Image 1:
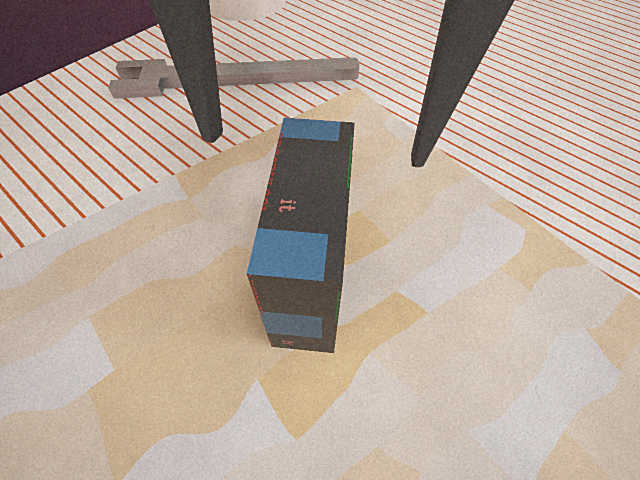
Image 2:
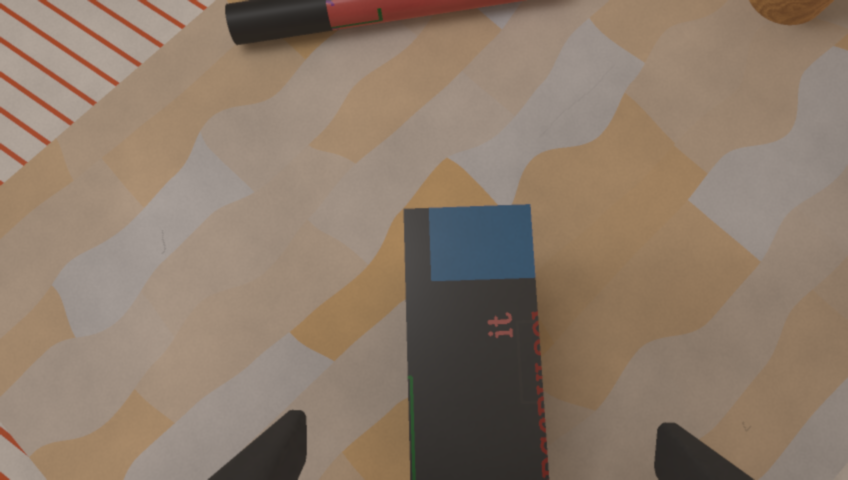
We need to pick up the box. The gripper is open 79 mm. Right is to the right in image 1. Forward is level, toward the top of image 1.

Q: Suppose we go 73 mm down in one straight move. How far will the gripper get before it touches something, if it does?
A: All the way
